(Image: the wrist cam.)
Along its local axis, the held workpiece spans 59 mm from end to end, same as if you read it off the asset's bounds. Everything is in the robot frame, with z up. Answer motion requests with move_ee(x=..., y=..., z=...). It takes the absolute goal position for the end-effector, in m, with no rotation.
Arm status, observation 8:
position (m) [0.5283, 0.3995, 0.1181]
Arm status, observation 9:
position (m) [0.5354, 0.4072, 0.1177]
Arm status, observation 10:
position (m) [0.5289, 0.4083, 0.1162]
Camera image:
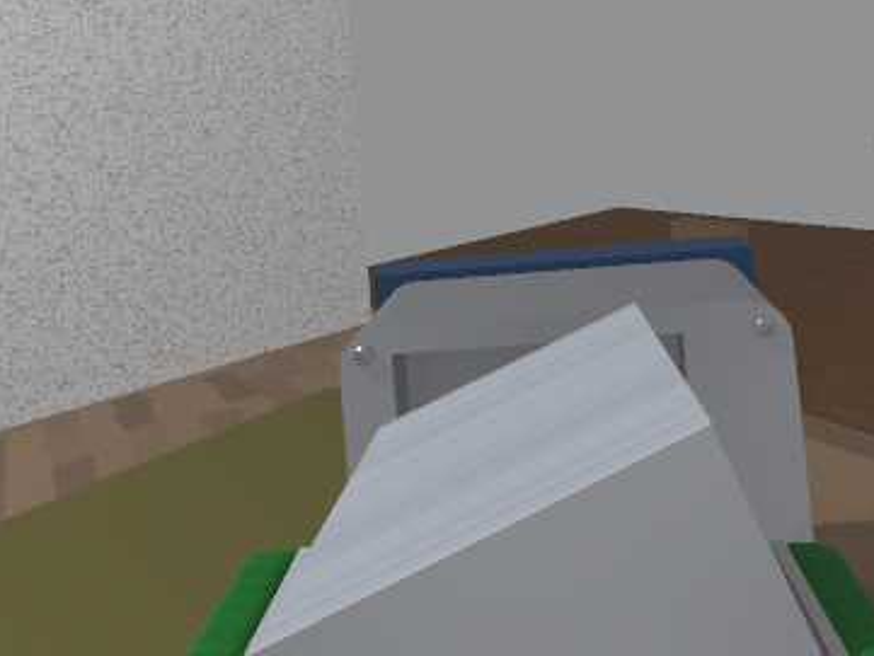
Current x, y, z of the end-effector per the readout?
[0.5289, 0.4083, 0.1162]
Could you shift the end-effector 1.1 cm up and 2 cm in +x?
move_ee(x=0.5489, y=0.4083, z=0.1272)
